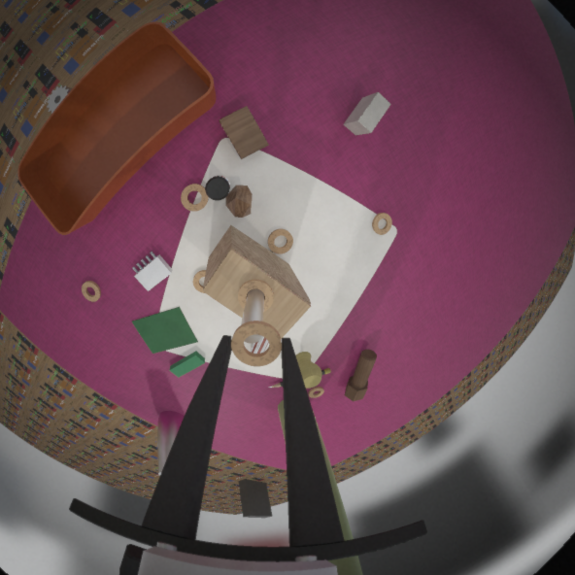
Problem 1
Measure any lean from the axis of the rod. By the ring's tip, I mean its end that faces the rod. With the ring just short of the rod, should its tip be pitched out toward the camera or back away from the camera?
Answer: Out toward the camera
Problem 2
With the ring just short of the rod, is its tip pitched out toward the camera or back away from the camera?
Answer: Back away from the camera
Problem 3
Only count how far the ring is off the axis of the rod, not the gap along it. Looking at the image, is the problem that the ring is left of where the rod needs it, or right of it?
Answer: It's right of it.
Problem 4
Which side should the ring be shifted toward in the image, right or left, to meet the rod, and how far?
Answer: Left, 4.3 mm
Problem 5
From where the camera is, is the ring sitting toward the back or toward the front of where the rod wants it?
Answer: back
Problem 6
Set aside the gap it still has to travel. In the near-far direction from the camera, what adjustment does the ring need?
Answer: Move it nearer the camera.
